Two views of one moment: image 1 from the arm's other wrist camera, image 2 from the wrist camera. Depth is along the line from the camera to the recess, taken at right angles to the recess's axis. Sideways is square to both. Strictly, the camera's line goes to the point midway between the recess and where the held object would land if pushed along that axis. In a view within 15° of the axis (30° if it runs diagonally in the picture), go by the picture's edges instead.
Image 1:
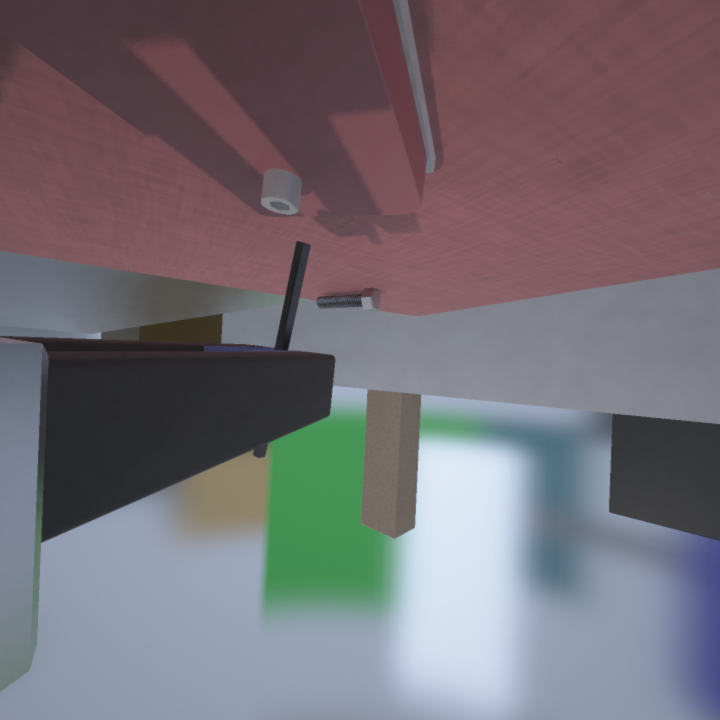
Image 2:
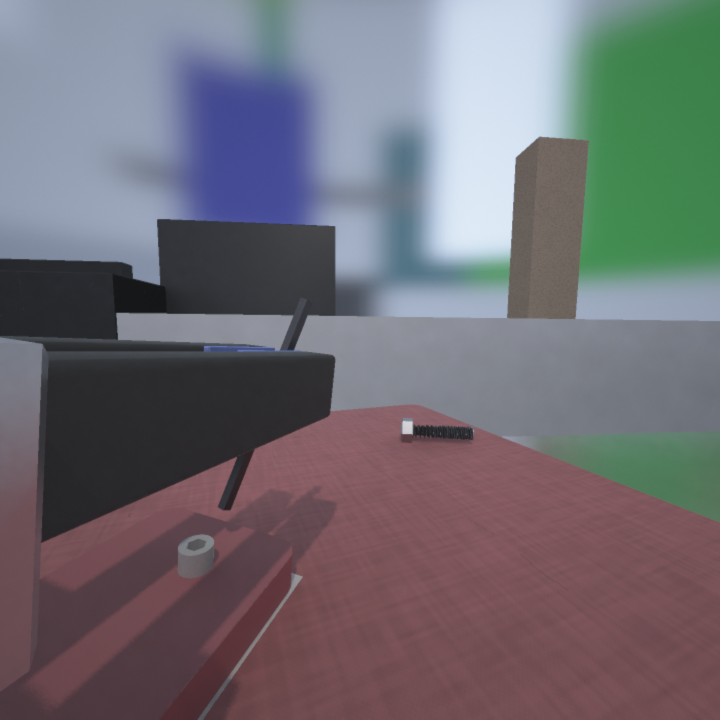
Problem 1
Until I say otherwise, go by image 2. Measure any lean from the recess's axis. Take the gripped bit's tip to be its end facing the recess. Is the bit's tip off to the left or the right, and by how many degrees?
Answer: The left, 19°

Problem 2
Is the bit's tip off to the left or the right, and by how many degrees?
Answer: The left, 19°

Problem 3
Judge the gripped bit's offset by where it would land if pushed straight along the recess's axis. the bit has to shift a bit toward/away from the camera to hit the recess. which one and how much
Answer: toward, 9.7 mm

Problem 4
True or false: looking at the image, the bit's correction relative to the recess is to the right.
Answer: False

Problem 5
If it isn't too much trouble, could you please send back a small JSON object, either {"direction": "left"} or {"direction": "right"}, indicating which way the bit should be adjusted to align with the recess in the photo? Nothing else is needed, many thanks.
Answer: {"direction": "left"}
